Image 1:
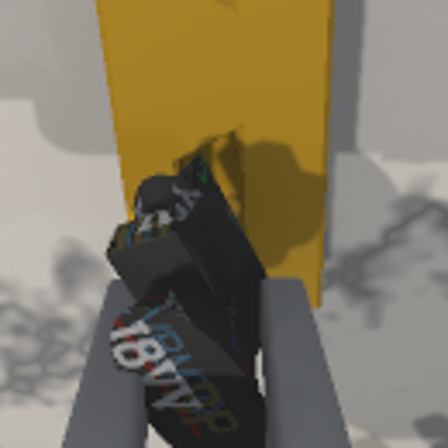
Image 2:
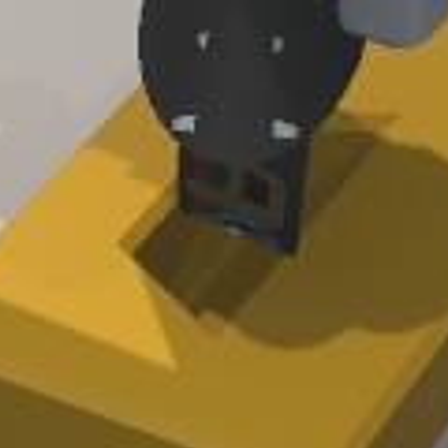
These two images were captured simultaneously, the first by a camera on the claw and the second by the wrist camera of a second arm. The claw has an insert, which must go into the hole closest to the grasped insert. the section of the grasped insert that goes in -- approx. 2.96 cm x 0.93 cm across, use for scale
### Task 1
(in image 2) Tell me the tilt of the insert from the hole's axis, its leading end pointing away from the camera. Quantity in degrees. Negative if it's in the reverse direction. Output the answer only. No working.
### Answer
-1
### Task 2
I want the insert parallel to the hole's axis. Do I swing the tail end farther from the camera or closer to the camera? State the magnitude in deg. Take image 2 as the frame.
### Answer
closer, 1°
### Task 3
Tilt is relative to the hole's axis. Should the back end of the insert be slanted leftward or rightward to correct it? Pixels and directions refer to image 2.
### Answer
It should be slanted rightward.
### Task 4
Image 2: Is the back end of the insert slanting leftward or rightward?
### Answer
It slants leftward.
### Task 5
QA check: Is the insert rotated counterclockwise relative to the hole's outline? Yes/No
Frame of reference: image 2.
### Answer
Yes
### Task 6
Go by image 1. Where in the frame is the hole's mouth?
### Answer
[210, 206]
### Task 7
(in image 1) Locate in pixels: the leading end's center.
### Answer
[210, 221]
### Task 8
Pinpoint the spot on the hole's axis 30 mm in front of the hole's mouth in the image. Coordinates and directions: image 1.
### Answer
[211, 338]
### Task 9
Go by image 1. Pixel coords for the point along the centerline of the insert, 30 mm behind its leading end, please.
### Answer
[201, 359]
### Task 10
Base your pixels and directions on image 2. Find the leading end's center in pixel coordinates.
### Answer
[250, 147]
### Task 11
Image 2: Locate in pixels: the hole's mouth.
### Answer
[244, 198]
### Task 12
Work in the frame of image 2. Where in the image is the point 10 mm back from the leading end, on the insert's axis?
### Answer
[255, 28]
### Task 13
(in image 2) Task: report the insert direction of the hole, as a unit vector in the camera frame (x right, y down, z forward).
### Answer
[-0.05, 0.65, 0.76]
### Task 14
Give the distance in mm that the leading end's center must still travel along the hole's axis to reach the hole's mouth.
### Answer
4 mm
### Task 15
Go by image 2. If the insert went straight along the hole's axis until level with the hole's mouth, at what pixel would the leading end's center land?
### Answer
[246, 195]
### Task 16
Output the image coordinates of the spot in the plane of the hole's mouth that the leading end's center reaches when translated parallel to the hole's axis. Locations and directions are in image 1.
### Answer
[210, 205]
